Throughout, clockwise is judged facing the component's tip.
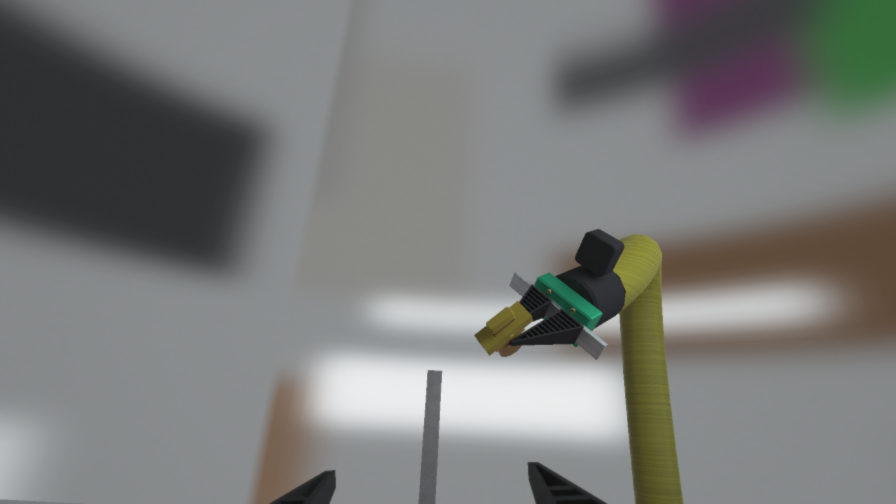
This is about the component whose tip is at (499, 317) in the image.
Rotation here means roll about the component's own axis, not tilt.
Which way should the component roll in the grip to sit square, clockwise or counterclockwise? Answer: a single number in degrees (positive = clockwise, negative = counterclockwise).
-6

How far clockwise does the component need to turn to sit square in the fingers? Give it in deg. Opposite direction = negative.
-6
